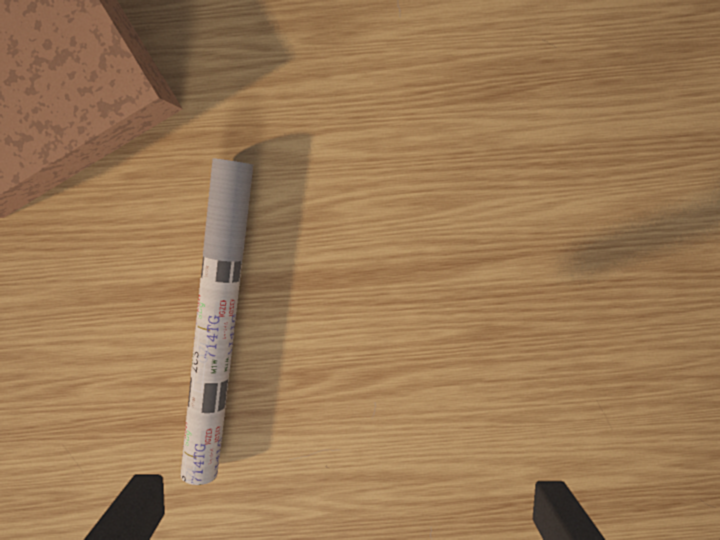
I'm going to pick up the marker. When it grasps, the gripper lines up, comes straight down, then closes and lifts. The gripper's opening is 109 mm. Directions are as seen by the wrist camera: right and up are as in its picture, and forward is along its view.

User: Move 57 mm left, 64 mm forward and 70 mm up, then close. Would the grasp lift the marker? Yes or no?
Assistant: Yes
